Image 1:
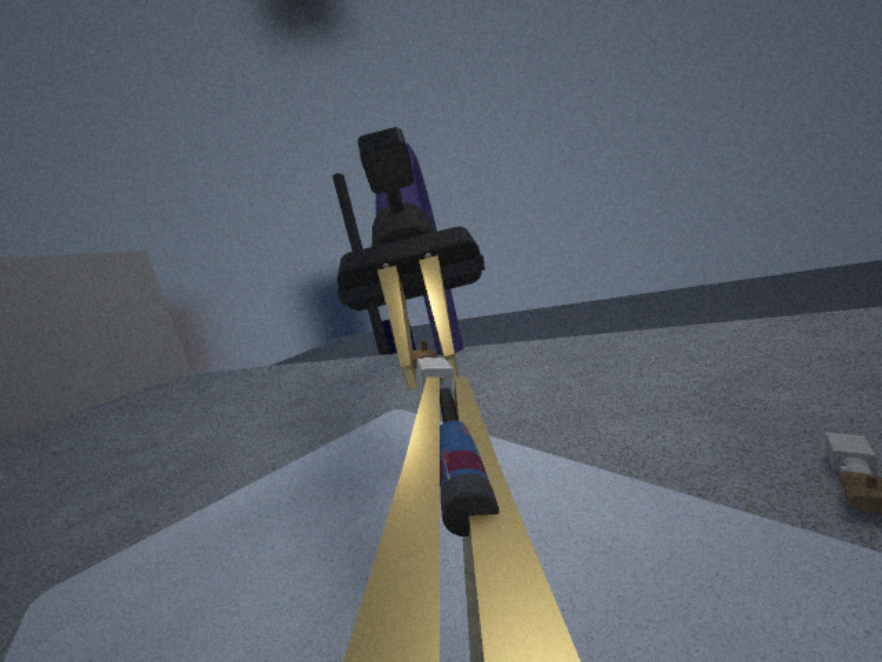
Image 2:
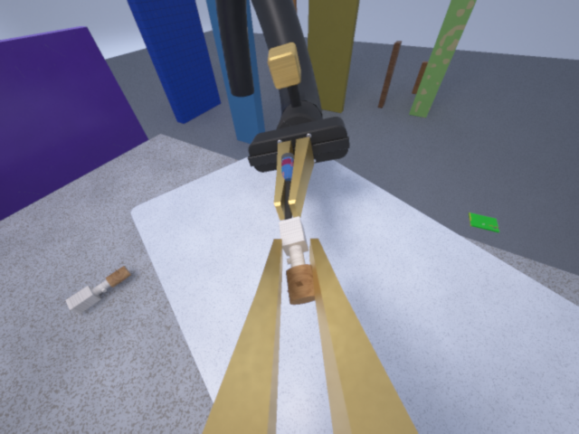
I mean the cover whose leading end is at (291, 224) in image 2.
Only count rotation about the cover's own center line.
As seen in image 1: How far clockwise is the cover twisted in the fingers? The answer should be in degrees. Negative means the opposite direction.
15
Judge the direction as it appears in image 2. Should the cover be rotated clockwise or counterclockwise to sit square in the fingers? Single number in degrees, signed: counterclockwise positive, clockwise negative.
-15
